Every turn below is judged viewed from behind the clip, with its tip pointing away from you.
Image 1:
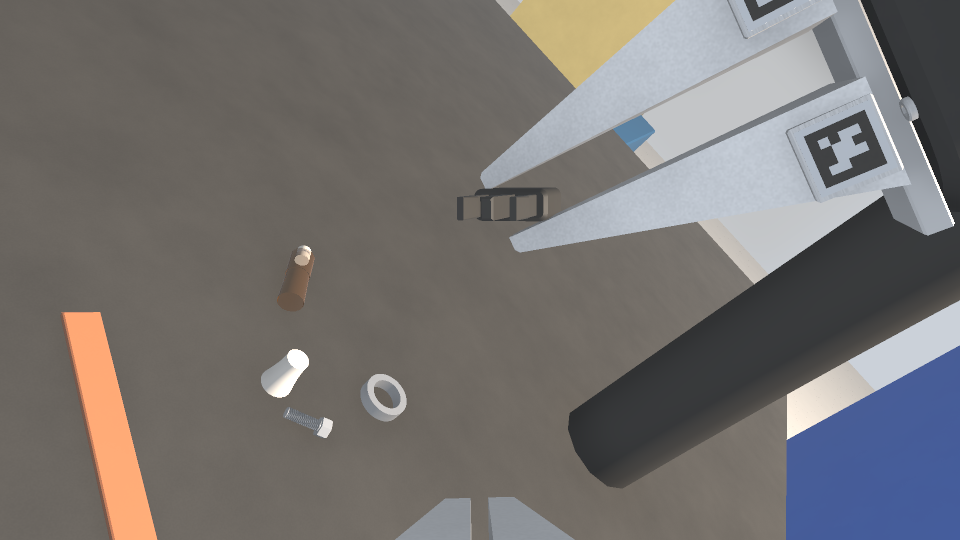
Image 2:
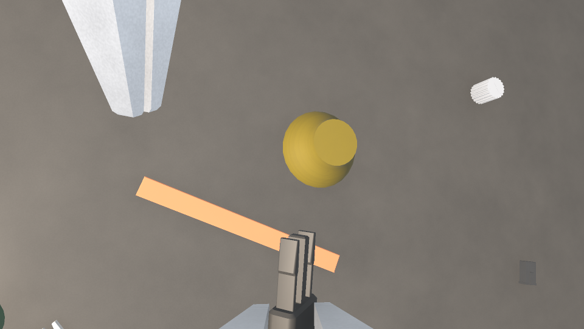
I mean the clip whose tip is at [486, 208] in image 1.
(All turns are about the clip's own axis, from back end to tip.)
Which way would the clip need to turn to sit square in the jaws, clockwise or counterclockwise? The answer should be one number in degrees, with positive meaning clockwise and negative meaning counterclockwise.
25
